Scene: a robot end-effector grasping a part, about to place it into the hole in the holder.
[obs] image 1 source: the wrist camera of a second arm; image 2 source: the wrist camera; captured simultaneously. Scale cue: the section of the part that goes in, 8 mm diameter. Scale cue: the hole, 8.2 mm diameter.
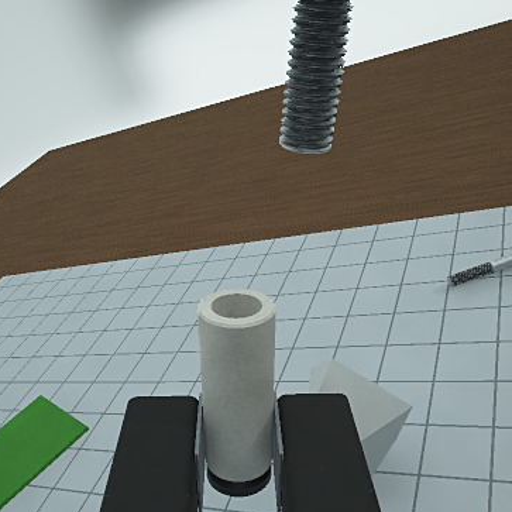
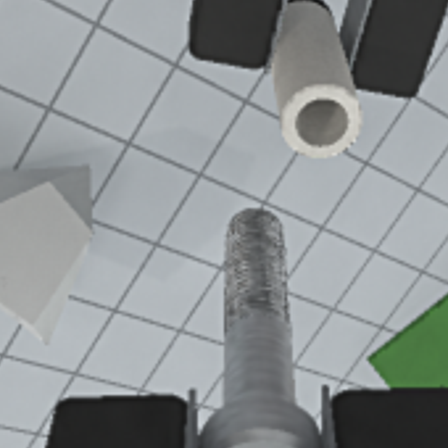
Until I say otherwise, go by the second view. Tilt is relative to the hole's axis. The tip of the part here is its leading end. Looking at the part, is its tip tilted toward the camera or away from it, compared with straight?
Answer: away
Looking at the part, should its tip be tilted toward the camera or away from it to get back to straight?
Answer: toward
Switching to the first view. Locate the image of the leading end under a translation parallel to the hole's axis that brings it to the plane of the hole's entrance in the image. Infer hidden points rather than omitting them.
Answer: (298, 285)
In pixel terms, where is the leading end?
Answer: (305, 145)
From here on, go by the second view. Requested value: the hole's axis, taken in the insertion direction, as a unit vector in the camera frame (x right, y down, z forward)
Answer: [-0.09, -0.62, 0.78]
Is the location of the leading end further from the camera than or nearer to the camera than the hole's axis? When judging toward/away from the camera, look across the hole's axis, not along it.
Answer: Further
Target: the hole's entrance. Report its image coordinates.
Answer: (322, 123)
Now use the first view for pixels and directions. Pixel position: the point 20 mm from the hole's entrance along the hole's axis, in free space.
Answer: (234, 180)
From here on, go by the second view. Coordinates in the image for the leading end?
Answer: (255, 232)
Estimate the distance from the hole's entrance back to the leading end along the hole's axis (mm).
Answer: 23.1 mm
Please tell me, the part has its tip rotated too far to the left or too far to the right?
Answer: Too far to the right.
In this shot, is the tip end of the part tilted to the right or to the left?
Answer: It's tilted to the right.
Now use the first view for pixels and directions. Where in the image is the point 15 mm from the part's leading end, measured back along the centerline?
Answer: (320, 30)
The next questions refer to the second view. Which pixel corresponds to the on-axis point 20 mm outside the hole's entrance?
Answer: (338, 192)
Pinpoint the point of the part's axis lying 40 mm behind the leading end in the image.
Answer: (259, 412)
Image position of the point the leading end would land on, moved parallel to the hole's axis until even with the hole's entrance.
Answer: (245, 149)
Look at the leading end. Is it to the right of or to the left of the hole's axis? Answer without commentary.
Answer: Left
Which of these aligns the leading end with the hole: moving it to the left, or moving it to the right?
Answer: Right
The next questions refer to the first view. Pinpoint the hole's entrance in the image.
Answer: (236, 305)
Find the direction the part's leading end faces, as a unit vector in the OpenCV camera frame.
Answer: [-0.06, 0.80, 0.60]
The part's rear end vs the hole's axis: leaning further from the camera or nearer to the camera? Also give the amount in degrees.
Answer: Nearer, 5°
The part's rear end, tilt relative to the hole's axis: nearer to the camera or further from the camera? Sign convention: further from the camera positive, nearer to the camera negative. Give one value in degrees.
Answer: -5
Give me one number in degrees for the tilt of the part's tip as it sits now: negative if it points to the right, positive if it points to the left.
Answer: +4°
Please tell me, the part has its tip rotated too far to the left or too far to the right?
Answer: Too far to the left.
